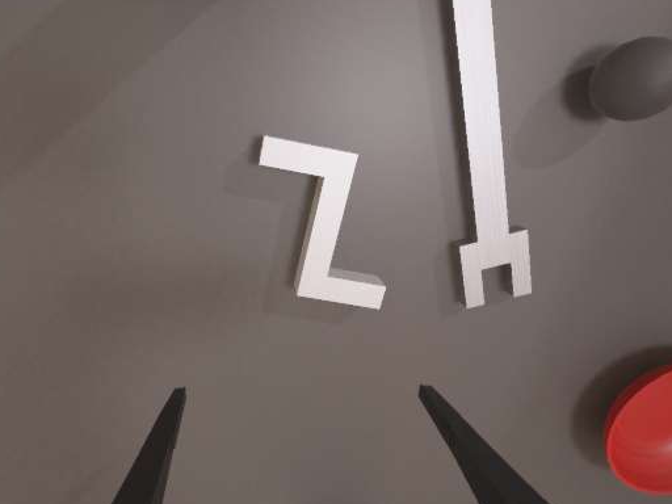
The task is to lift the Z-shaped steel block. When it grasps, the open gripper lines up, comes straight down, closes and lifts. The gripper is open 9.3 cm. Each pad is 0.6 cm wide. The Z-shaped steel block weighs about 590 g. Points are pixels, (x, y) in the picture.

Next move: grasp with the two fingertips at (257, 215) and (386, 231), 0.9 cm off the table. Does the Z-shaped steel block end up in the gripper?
Yes.
